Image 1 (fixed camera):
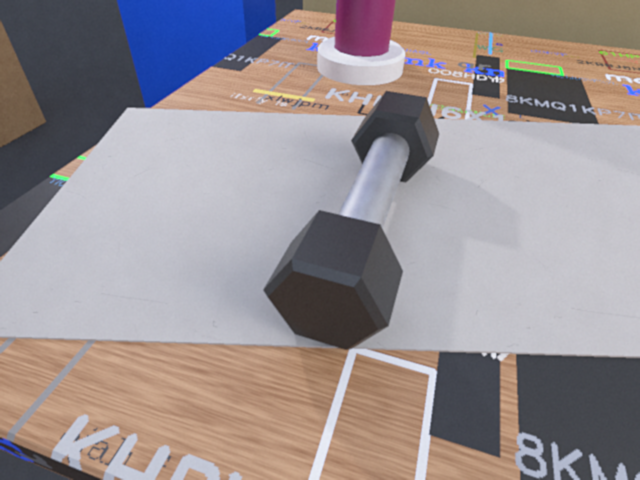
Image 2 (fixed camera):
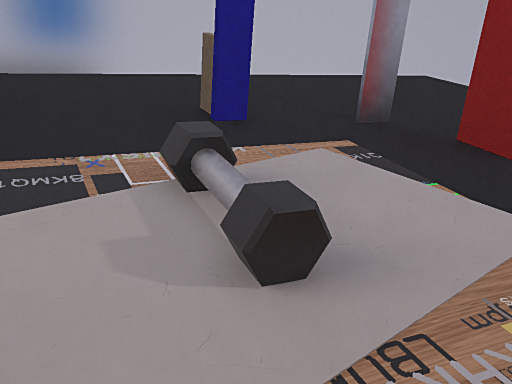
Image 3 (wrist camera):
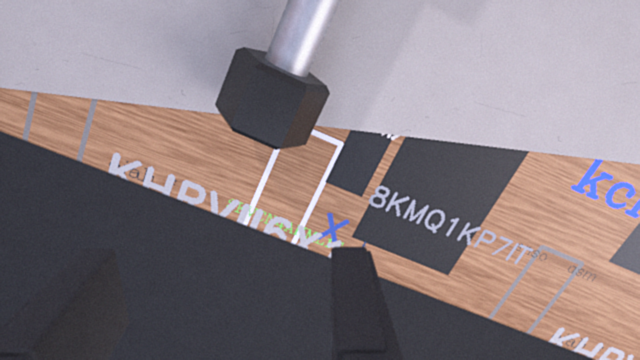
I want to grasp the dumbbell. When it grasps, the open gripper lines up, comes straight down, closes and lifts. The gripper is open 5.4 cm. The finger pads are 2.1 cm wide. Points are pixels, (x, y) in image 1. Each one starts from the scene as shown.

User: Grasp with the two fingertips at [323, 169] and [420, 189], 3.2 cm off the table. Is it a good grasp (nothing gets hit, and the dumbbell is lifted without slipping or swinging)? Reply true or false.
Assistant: false

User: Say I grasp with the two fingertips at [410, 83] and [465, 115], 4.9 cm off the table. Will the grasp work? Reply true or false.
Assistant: false

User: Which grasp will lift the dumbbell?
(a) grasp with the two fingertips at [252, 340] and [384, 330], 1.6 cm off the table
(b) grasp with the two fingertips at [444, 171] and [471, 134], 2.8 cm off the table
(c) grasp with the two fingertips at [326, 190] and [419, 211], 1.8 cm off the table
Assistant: (c)

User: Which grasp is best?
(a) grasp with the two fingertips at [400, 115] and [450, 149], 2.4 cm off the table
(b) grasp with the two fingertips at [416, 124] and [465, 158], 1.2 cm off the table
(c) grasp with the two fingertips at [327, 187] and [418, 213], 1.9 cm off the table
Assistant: (c)

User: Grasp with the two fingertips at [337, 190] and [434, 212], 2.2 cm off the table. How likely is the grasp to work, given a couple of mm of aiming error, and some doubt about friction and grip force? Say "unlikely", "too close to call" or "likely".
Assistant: likely
